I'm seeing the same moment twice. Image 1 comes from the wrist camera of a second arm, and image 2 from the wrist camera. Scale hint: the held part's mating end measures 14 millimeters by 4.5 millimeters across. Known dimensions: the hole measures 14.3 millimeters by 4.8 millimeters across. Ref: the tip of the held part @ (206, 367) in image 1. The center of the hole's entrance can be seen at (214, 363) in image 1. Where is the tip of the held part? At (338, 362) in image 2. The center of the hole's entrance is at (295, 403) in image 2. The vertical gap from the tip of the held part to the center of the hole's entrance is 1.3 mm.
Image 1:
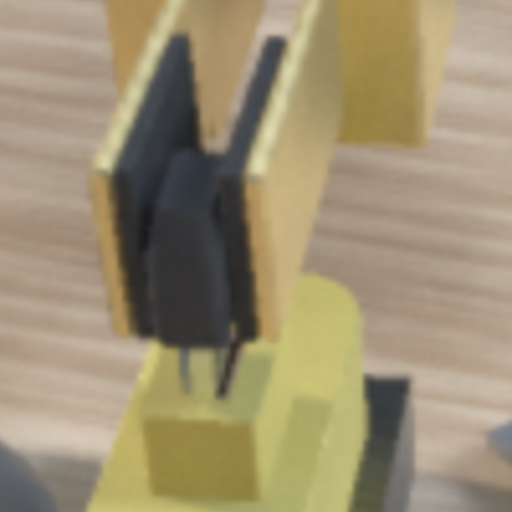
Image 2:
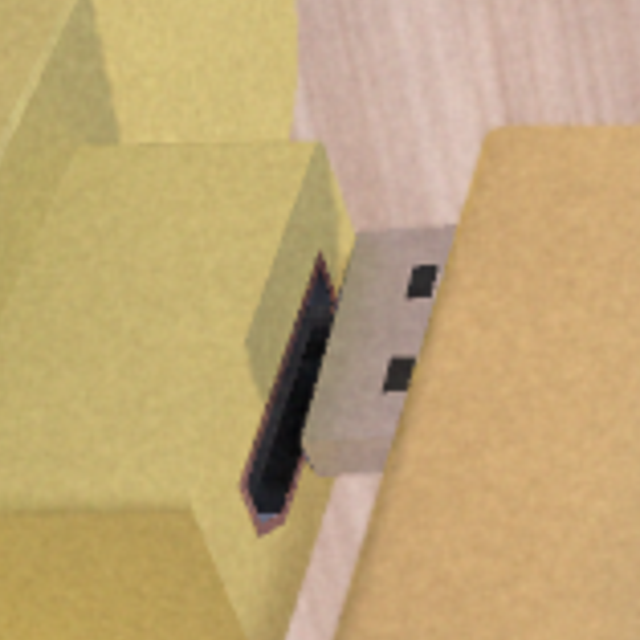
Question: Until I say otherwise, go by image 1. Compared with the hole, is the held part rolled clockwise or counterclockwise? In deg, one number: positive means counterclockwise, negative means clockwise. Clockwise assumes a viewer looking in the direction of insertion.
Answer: 1
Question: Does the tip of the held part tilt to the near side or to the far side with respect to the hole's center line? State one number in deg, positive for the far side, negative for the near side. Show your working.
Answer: If it were straight, the held part would be seen about 56° from end-on
It's seen about 53° from end-on
Its back end leans 56 - 53 = 3° to the near side, so its tip points to the far side
Final answer: 3
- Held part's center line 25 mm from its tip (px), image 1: (193, 194)
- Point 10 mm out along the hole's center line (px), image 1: (207, 295)
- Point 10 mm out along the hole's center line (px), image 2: (496, 399)
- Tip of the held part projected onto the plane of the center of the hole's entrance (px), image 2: (311, 363)
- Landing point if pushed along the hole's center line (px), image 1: (207, 376)
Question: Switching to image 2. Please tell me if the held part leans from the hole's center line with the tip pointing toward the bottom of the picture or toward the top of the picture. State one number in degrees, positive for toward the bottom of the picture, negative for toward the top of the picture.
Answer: 3
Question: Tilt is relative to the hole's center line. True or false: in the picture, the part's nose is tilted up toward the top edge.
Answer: False
